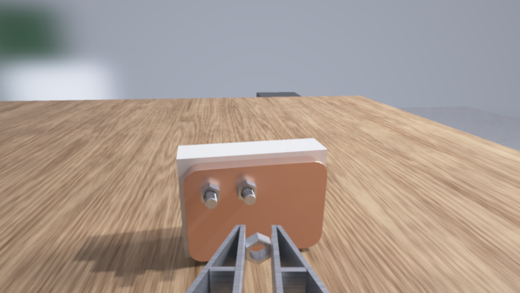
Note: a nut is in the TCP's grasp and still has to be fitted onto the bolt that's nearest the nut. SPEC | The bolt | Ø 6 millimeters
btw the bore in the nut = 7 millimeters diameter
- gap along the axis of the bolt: 32.6 mm
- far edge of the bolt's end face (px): (251, 205)
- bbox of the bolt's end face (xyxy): [244, 195, 255, 205]
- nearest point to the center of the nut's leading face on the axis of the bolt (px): (264, 241)
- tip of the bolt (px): (250, 200)
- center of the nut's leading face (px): (256, 244)
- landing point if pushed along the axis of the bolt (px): (243, 202)
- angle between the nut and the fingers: 10°
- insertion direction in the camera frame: [-0.21, -0.32, 0.93]
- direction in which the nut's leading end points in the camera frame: [-0.16, -0.32, 0.93]
